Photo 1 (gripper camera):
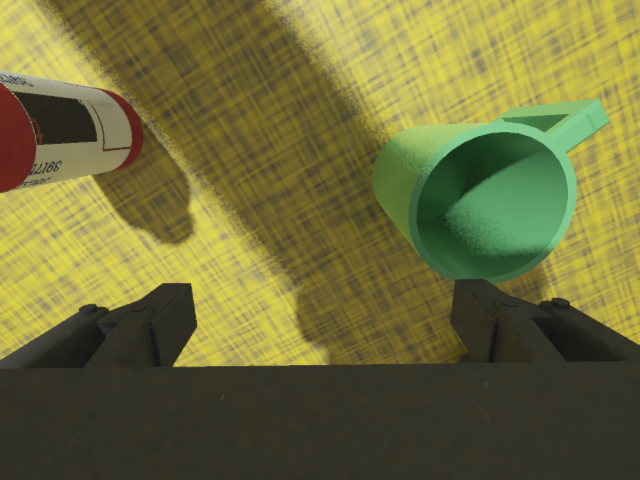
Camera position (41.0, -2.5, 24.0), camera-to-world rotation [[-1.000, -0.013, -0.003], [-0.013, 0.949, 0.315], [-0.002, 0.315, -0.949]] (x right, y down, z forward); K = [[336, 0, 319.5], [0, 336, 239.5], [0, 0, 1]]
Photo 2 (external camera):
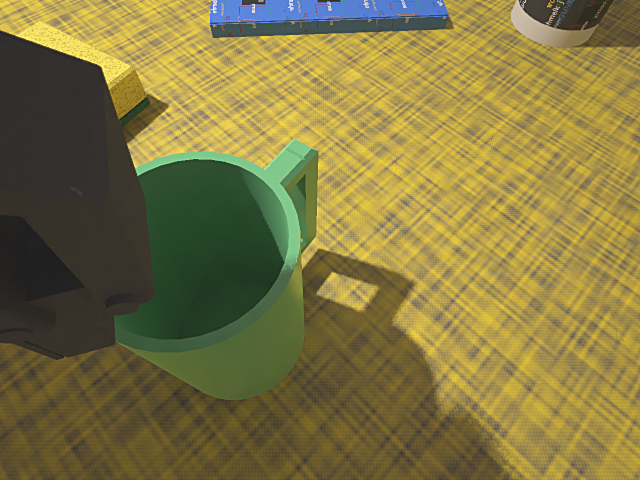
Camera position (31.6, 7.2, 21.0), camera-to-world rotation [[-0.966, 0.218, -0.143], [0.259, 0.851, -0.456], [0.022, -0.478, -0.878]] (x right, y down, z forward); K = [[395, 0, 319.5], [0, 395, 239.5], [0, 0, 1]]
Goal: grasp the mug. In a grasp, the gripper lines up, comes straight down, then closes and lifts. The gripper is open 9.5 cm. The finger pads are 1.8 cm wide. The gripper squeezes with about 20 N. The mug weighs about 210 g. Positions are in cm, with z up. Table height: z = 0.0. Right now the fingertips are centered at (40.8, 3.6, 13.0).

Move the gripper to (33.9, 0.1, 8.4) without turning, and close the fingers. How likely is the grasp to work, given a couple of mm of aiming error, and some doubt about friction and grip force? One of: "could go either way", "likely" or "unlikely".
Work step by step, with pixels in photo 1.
Open fingertips: (369, 191) and (573, 188)
Their height above the table: 8.4 cm
Way in: clear.
The fingers overlap it by 2.0 cm from their tips.
Width at the pads: 6.8 cm
Once gripped, the pads press on it head-on.
Weight: about 210 g
Center of mass: (453, 180), 0.5 cm horizontally from the middle of where it's gripped
The pads can hold that.
Answer: likely
